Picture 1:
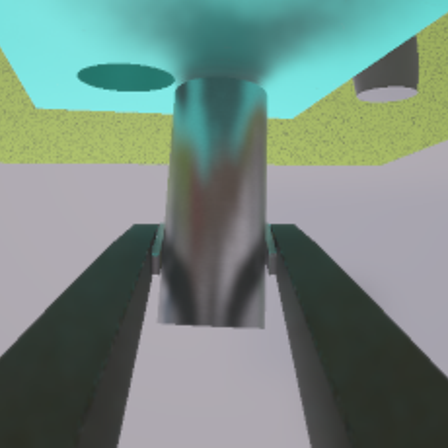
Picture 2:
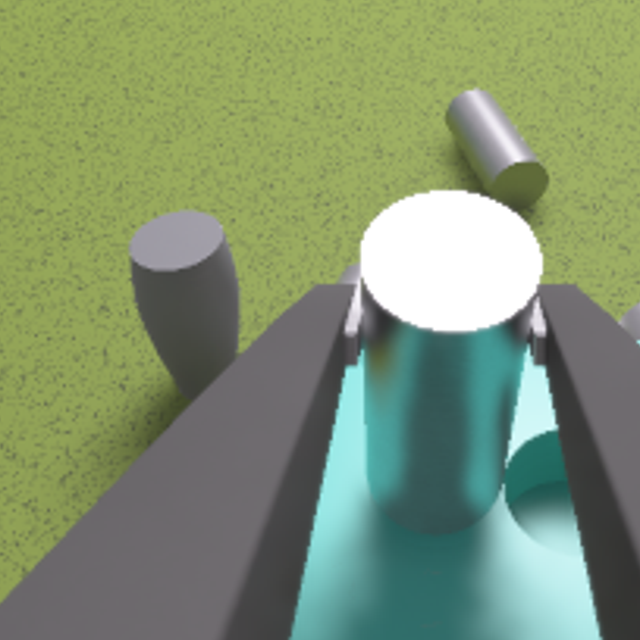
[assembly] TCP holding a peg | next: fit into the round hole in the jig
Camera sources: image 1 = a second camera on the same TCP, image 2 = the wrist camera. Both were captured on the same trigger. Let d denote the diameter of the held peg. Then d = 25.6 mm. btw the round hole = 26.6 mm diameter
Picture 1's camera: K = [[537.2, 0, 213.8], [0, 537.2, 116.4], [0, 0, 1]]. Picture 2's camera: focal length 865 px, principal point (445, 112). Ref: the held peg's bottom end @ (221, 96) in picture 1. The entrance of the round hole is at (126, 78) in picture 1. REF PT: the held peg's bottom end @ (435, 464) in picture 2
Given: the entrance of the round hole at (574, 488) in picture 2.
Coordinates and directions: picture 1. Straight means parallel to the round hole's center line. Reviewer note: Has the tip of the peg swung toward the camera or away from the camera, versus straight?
The tip has swung 7.4° away from the camera.
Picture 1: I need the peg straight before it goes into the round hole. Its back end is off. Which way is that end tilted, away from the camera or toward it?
Toward the camera.
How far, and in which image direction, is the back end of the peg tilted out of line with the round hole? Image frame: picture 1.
3.2° to the left
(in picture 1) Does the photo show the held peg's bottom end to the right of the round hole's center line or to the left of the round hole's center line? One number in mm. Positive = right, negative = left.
26.0
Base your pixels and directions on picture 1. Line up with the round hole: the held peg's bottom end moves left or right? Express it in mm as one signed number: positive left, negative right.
26.0
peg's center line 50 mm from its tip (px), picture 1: (212, 286)
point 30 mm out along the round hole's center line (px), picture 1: (122, 188)
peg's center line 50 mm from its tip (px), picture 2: (448, 295)
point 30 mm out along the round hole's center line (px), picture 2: (589, 379)
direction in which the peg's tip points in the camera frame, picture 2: [-0.05, 0.77, 0.64]
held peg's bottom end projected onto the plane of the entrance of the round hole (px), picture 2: (435, 479)
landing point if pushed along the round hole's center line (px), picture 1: (221, 80)
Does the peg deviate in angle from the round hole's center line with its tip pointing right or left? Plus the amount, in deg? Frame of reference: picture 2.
left, 3.4 degrees
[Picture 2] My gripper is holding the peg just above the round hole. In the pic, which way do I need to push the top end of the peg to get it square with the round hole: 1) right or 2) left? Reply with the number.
2
